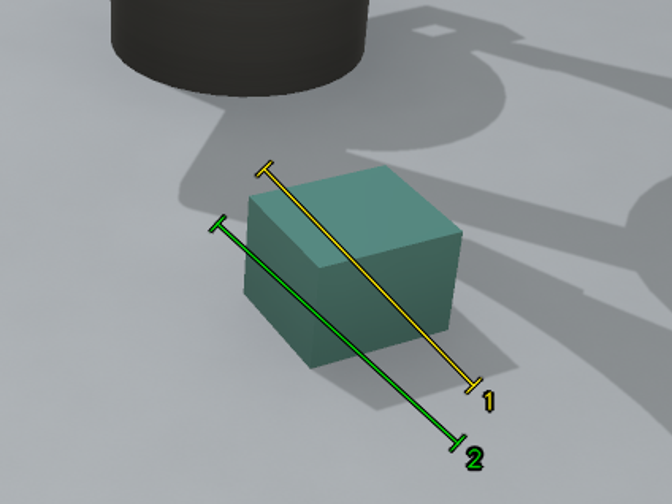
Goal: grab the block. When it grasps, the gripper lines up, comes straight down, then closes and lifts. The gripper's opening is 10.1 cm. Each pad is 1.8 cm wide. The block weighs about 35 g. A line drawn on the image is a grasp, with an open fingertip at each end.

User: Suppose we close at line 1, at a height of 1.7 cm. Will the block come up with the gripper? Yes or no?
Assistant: Yes
